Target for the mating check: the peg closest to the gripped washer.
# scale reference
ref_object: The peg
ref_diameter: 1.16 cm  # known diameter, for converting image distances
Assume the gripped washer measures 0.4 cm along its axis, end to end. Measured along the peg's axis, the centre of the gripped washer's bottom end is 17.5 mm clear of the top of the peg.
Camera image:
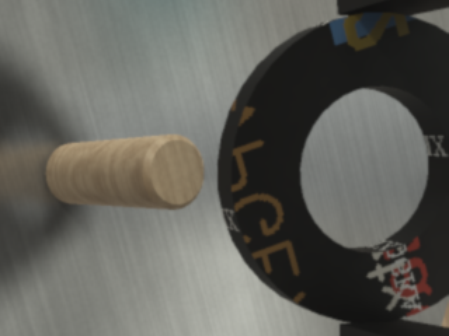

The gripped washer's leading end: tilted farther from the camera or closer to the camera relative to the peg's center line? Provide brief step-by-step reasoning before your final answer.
If it were straight, the gripped washer would be seen about 50° from end-on
It's seen about 35° from end-on
Its rear end leans 50 - 35 = 15° closer to the camera, so its leading end points farther from the camera
Answer: farther
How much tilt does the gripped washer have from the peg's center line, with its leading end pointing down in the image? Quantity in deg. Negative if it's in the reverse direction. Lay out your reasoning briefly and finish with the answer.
Leading end at [356, 168]
10 mm back along its center line: [406, 172]
If it were straight, that would be at [422, 167]
The difference has a component of 4.5 px down in the image
At about 7.82 px/mm, that's 4.5 / 7.82 = 0.6 mm
Its rear end leans asin(0.6 / 10) = 3° that way, so its leading end points up in the image
Answer: -3
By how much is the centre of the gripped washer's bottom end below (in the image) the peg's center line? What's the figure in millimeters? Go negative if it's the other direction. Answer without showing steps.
-0.1
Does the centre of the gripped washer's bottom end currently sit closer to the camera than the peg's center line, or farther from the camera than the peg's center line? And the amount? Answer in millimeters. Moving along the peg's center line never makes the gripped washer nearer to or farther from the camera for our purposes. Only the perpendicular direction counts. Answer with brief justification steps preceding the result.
Leading end at [356, 168], peg at [177, 172]
Gap along the axis ≈ 17.5 mm
Pushed straight on, it lands at [265, 169]
Its miss has a component of 87.9 px farther from the camera
Scale that way ≈ 5.03 px/mm
Offset = 87.9 / 5.03 = 17.5 mm
Answer: farther, 17.5 mm
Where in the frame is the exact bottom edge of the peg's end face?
[177, 204]
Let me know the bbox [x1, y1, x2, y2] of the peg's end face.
[150, 139, 203, 204]
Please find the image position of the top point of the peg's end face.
[177, 139]
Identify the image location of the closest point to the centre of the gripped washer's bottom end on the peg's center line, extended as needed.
[261, 170]
